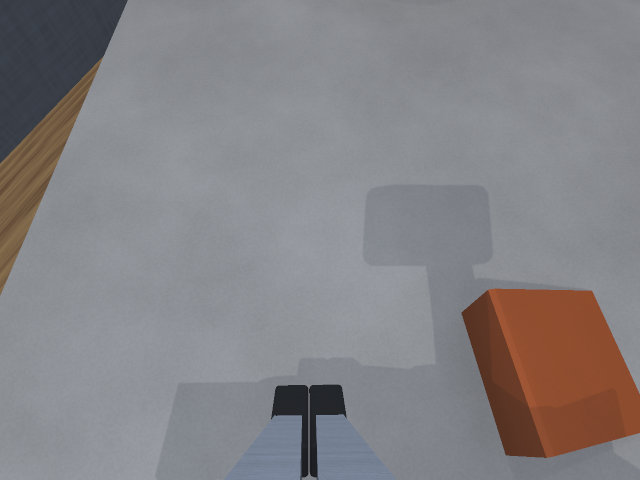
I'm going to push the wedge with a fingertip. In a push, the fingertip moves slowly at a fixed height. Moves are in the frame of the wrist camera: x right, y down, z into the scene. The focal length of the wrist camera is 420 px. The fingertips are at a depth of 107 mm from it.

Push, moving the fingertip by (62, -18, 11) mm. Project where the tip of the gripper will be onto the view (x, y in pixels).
(529, 318)

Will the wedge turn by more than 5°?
Yes

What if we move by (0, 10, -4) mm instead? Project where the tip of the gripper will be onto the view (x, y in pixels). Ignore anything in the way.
(308, 446)

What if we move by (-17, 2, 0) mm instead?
(242, 406)
